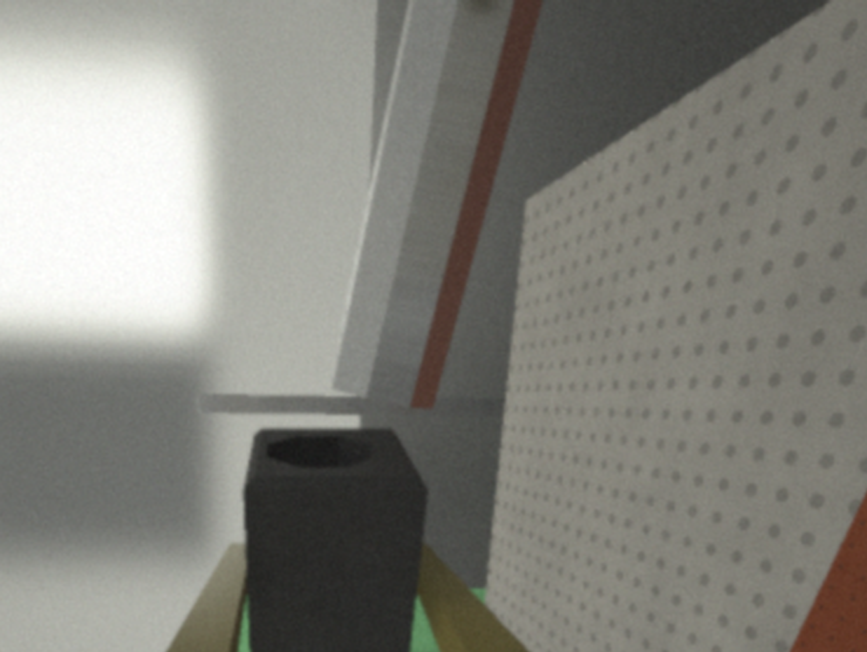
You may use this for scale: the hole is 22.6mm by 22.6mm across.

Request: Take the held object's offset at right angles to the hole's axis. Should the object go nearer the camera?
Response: Yes
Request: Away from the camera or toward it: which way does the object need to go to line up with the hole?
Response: toward
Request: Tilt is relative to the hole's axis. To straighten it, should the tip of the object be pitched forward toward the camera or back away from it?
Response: The tip should be pitched back away from the camera.
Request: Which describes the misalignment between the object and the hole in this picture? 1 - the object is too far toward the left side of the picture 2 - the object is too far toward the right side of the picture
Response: 2
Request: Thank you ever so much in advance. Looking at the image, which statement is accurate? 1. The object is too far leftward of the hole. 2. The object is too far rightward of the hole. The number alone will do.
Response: 2
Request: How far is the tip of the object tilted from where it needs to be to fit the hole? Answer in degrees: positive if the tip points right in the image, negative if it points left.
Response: -10°
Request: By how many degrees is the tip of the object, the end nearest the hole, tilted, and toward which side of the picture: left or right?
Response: 10° to the left
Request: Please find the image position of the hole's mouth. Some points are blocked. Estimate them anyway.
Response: (320, 450)
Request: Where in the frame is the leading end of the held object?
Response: (379, 397)
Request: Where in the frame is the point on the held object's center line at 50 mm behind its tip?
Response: (445, 119)
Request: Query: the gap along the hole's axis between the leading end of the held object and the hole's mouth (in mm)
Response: 9.9 mm
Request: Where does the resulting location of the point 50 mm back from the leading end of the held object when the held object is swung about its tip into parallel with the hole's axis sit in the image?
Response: (398, 103)
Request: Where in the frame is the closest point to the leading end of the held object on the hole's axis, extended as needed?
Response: (321, 403)
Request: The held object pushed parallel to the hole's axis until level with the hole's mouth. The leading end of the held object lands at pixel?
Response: (376, 443)
